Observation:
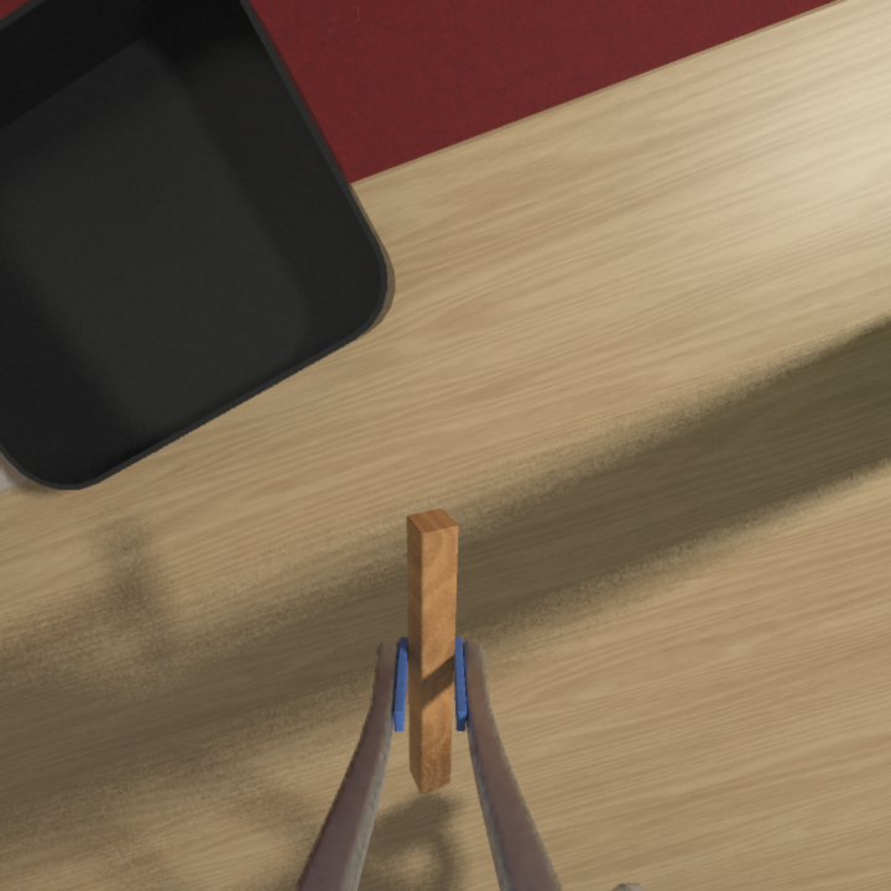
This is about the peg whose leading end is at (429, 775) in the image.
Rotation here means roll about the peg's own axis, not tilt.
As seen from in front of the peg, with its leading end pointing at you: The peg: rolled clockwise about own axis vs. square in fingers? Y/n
Yes

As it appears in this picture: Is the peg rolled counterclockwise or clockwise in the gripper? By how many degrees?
25° counterclockwise

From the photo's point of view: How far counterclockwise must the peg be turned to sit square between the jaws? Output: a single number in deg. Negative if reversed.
-25

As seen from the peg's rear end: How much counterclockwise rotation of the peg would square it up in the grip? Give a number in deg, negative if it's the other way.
-25
